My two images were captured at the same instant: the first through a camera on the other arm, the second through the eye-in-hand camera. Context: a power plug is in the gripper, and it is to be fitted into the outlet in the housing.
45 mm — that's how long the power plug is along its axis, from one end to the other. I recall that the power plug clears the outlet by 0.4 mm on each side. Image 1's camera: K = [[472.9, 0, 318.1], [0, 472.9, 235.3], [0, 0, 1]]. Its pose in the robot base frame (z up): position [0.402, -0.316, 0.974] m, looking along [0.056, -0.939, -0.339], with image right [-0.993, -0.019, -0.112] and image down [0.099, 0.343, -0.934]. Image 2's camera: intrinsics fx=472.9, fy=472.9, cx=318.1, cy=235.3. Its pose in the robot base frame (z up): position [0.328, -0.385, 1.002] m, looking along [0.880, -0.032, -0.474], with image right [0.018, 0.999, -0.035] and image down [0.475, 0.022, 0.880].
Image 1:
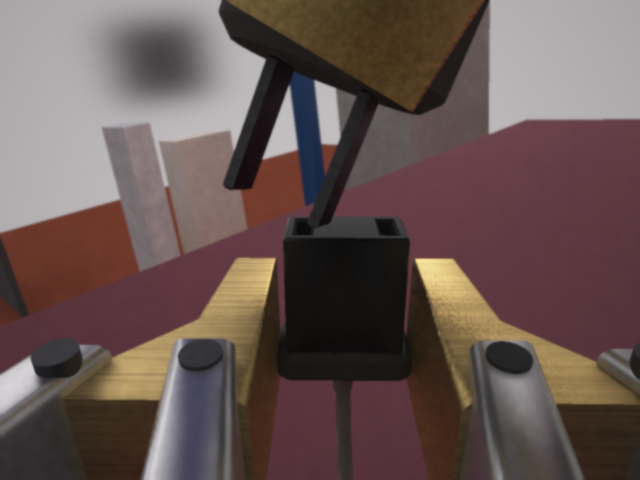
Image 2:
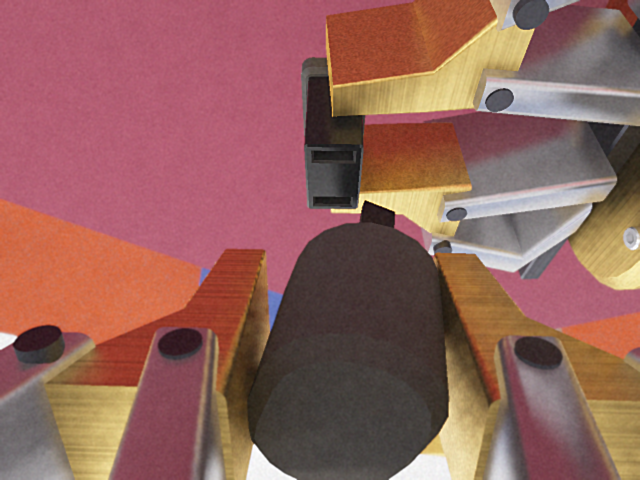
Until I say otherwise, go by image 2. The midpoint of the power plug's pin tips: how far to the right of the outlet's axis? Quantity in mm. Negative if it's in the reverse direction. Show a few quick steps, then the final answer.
Leading end at [366, 232], outlet at [333, 180]
Gap along the axis ≈ 5.2 mm
Pushed straight in, it lands at [365, 212]
Its miss has a component of 31.7 px to the right
Scale that way ≈ 5.06 px/mm
Offset = 31.7 / 5.06 = 6.3 mm
Answer: 6.3
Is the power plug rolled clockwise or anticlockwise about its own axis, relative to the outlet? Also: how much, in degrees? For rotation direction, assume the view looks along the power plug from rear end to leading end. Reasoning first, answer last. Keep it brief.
Across its leading end, its midline runs from [351, 227] to [380, 238]
Matched to the outlet, that would run from [350, 231] to [381, 234]
So it's rolled about 18° clockwise
Answer: clockwise, 18°
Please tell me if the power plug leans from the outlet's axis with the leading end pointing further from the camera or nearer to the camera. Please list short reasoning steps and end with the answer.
If it were straight, the power plug would be seen about 55° from end-on
It's seen about 33° from end-on
Its rear end leans 55 - 33 = 22° nearer to the camera, so its leading end points further from the camera
Answer: further
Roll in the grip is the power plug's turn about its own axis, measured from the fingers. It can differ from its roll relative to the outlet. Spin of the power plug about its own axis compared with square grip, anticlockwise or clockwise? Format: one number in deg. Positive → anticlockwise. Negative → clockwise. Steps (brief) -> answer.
Across its leading end, its midline runs from [351, 227] to [380, 238]
Square in the fingers, that would run from [350, 231] to [381, 234]
So it's rolled about 19° clockwise
Answer: -19
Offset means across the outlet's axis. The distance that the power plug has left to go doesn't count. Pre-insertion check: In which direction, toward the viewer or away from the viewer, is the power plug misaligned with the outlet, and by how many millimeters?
Away from the viewer, 10.0 mm
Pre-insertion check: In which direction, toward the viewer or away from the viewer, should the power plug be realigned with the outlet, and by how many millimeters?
Toward the viewer, 10.0 mm
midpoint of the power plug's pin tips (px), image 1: [276, 206]
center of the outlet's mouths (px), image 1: [345, 226]
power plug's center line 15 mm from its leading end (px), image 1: [316, 100]
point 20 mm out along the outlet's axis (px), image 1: [347, 89]
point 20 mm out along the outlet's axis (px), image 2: [331, 272]
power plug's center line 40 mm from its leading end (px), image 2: [342, 399]
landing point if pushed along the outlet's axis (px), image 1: [278, 242]
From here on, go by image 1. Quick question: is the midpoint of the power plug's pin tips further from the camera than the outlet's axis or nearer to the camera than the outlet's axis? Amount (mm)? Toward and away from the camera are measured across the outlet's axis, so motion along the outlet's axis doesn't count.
nearer, 6.4 mm
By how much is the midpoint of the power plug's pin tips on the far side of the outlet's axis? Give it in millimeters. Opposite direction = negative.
-6.4
